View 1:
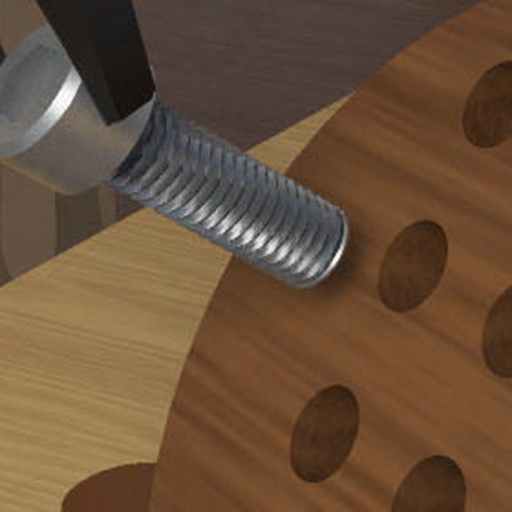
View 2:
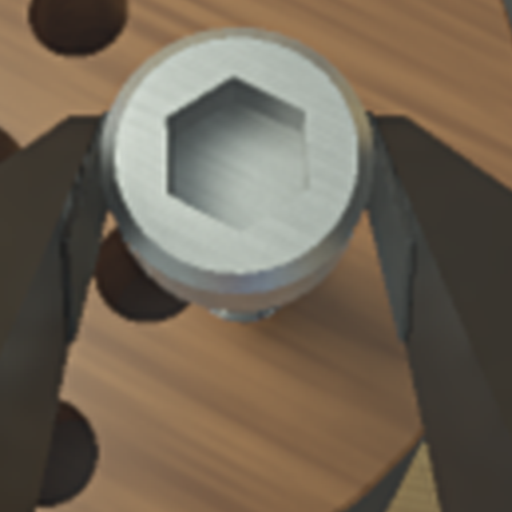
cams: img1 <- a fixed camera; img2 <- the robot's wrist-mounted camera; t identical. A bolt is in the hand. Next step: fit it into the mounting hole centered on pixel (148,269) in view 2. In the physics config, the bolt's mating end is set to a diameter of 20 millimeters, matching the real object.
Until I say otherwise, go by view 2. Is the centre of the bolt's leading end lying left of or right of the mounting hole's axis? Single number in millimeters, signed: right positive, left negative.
17.9
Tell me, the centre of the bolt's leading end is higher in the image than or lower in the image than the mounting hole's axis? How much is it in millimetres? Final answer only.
Lower, 2.6 mm
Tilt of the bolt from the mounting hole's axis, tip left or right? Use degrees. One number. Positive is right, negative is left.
0.5
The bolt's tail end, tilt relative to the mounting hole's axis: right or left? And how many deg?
Left, 0.5°
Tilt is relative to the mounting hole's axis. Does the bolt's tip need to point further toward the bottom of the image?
Yes
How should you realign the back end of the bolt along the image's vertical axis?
Tilt it up
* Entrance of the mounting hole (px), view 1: (412, 265)
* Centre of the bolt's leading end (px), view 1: (318, 249)
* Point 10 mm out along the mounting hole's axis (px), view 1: (380, 251)
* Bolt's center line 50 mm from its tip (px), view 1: (149, 152)
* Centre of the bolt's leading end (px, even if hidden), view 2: (242, 268)
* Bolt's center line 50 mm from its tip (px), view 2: (239, 211)
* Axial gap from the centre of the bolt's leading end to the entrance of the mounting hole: 12.2 mm
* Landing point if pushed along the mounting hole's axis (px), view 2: (242, 283)
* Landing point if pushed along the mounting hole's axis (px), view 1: (357, 266)
